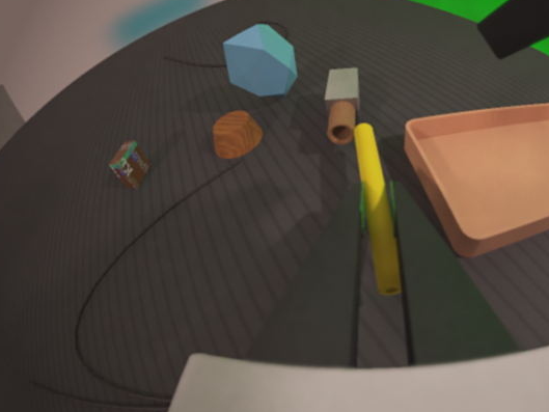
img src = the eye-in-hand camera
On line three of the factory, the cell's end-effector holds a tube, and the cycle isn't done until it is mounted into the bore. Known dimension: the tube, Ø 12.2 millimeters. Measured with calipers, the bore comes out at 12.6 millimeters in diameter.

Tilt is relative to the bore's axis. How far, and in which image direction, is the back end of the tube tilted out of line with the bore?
5° to the right

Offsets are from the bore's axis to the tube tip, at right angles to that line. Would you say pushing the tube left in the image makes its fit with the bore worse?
No

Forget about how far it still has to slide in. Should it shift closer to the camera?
No

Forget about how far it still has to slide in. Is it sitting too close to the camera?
Yes

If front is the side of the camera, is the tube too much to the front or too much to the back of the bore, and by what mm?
Too much to the front, 4.4 mm.
